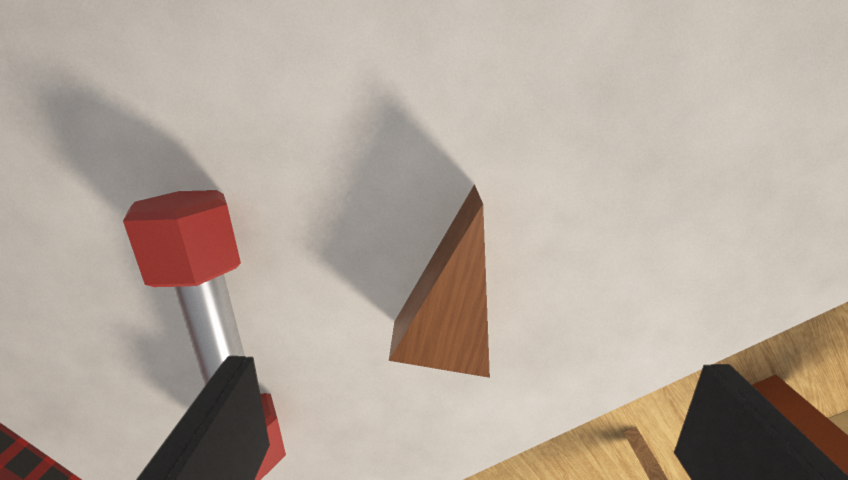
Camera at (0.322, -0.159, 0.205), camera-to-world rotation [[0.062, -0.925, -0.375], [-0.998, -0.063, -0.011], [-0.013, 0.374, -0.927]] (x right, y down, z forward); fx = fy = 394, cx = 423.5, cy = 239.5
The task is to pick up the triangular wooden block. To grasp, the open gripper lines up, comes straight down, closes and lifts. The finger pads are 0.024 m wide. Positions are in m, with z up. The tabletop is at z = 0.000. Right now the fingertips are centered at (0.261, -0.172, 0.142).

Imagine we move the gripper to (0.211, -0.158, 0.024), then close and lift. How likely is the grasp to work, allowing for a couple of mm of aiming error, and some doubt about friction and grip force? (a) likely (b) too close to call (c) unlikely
a
